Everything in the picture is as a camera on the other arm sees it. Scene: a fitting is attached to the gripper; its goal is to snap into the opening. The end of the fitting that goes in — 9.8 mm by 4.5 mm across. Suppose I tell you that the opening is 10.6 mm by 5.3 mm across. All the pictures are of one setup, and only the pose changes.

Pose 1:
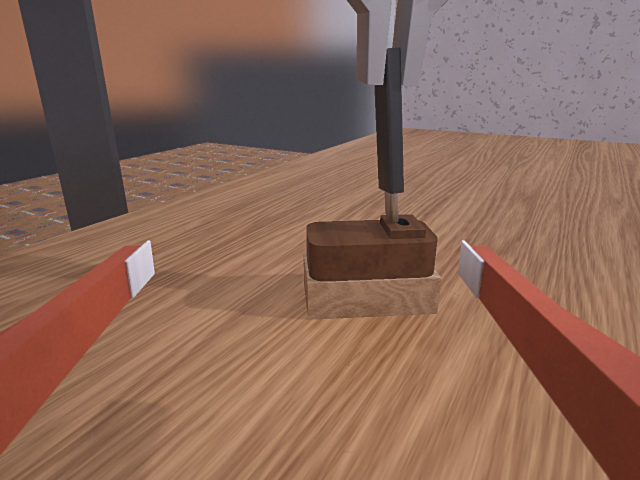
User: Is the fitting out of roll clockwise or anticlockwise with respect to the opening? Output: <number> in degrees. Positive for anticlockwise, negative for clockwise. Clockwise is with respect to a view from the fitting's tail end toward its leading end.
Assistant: 9
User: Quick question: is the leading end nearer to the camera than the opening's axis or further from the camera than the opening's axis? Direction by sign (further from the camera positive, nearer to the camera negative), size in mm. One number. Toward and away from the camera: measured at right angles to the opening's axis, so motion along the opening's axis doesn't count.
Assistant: -1
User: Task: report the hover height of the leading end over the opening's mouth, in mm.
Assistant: 1

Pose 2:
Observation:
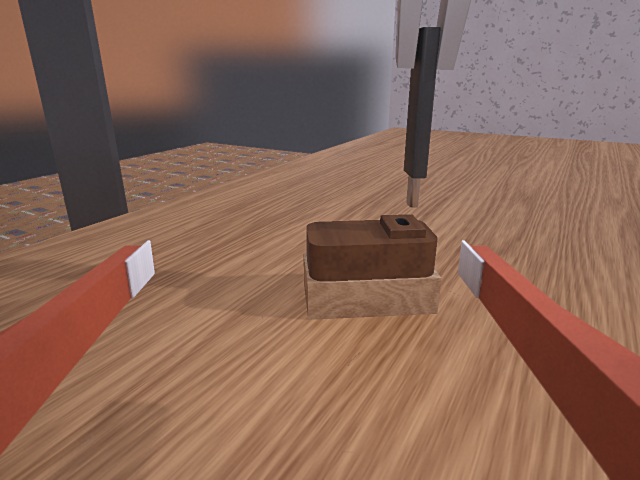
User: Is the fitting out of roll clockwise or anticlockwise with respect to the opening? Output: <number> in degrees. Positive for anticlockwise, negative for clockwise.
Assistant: -1
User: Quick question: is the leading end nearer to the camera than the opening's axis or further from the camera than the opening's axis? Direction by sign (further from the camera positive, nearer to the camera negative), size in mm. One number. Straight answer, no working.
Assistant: 1
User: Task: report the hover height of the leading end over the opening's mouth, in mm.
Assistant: 9

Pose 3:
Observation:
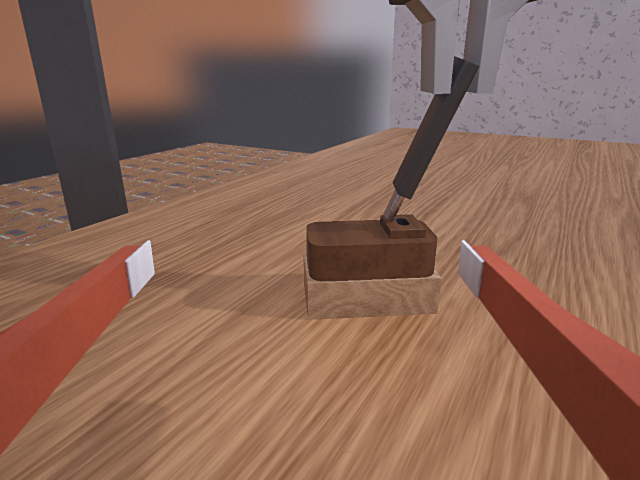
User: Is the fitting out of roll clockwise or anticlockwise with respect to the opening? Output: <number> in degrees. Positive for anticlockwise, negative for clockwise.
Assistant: -2
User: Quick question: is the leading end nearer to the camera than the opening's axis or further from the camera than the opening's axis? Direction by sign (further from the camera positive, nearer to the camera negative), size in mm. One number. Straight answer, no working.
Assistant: 1
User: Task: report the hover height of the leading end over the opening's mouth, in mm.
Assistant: 1

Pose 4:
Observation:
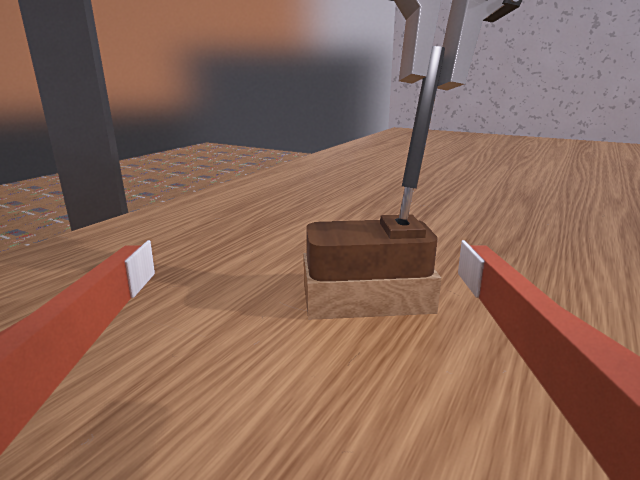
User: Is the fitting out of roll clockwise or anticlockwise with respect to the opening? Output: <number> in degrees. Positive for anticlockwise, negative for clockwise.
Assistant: -19
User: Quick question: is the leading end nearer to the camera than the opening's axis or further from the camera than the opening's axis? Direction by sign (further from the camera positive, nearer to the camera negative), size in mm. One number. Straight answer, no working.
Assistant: -1
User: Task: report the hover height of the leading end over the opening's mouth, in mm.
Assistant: 2

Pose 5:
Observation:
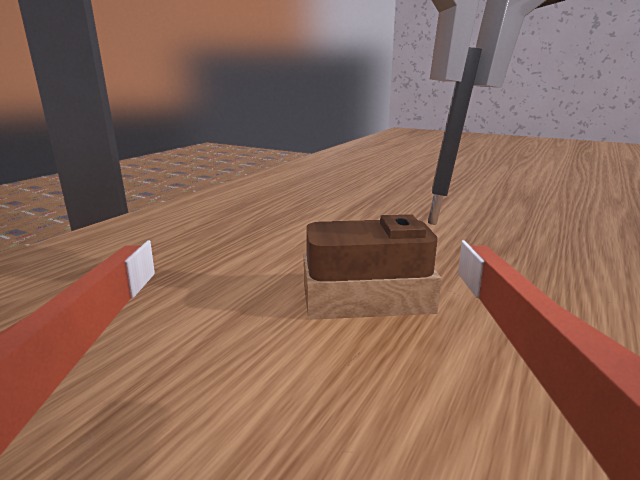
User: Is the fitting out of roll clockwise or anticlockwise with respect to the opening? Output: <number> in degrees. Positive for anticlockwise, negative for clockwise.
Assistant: -19
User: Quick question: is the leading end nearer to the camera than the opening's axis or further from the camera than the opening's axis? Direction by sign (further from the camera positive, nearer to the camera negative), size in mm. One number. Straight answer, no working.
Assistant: 0
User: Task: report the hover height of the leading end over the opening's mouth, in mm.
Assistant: 1

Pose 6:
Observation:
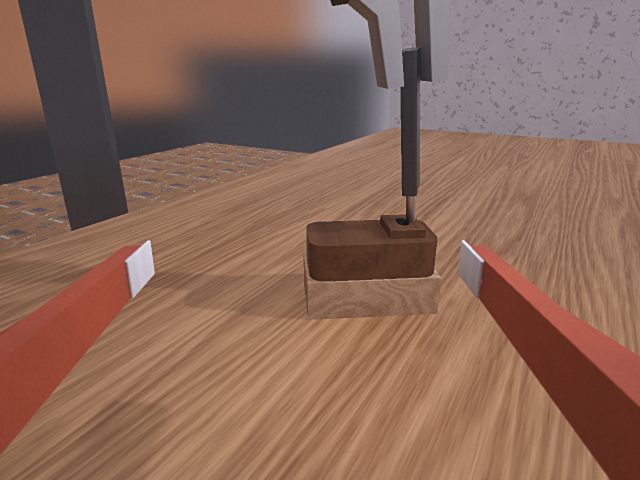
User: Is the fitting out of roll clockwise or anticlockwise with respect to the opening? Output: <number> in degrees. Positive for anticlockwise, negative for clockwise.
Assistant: -22
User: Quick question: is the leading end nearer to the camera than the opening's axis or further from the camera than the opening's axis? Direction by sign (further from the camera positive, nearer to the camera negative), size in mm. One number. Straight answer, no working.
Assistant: 2
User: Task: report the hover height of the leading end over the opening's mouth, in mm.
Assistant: 1

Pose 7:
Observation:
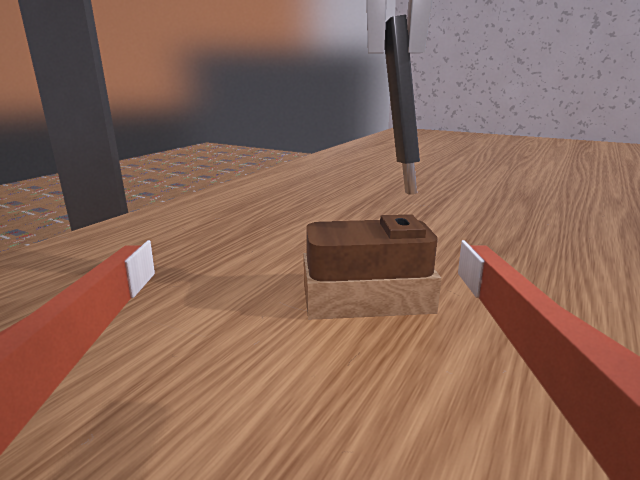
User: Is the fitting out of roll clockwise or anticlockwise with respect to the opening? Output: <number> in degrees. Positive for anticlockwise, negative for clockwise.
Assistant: 1
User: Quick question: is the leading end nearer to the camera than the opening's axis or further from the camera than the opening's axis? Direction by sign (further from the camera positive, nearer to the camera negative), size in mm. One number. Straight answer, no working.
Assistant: 3
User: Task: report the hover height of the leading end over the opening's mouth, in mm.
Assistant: 14
